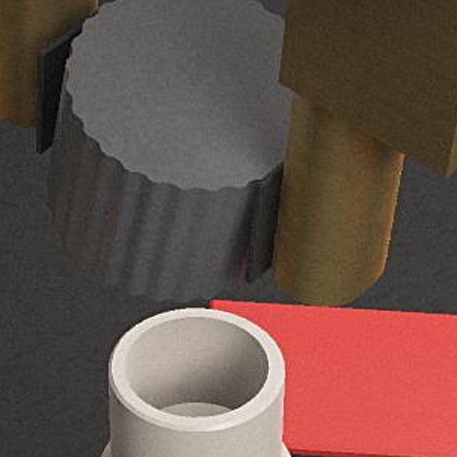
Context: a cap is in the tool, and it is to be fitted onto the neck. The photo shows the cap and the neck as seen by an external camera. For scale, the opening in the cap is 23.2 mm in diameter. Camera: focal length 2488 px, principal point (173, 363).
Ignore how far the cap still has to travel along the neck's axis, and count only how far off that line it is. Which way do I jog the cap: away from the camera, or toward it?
toward
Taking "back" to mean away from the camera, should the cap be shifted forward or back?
forward
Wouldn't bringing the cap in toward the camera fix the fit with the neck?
Yes
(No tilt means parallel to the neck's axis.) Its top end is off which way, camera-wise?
Toward the camera.
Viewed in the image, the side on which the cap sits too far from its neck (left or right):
Left
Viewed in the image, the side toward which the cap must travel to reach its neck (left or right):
Right
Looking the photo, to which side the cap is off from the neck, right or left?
Left
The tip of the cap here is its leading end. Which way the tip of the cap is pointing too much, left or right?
It points too much to the left.
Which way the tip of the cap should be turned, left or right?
It should be turned to the right.
